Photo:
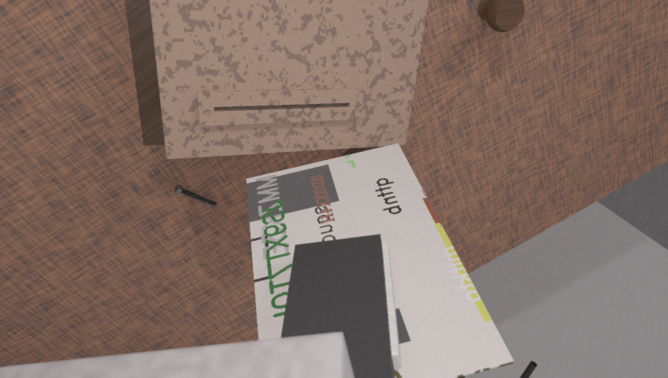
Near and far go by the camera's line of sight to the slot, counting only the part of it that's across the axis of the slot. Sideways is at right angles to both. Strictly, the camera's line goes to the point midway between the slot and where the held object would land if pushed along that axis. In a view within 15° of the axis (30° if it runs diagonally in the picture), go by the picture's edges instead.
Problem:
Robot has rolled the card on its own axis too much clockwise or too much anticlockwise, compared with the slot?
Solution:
anticlockwise
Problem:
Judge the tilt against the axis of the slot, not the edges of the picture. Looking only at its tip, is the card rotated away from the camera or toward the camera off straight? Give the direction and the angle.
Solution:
Toward the camera, 4°
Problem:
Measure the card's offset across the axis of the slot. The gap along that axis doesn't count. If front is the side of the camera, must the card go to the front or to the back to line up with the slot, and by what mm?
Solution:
To the front, 8.8 mm.
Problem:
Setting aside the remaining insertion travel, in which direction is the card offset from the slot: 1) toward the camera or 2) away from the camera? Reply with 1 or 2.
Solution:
2
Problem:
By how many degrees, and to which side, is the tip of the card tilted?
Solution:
9° to the right
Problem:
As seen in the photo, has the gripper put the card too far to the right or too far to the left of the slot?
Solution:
It has put it too far to the right.
